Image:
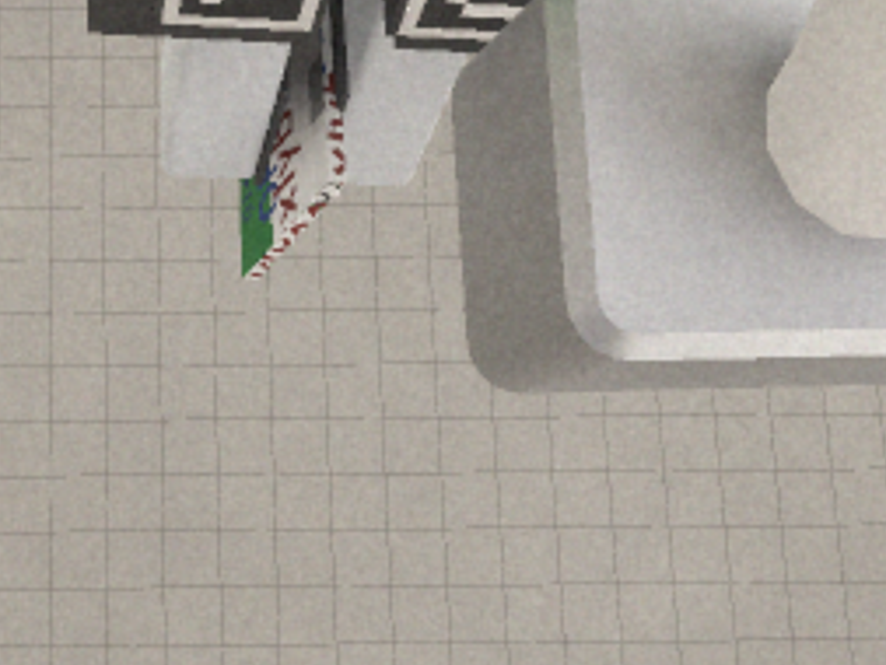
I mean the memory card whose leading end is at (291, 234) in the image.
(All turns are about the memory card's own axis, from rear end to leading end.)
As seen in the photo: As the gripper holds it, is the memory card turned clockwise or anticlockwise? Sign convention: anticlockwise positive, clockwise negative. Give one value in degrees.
-15.6
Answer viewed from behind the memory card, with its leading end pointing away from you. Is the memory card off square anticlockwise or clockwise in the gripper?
anticlockwise
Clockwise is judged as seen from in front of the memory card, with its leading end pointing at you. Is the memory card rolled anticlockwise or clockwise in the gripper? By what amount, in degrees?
clockwise, 15.6°
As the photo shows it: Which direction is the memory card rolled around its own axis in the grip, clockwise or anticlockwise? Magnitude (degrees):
clockwise, 15.6°
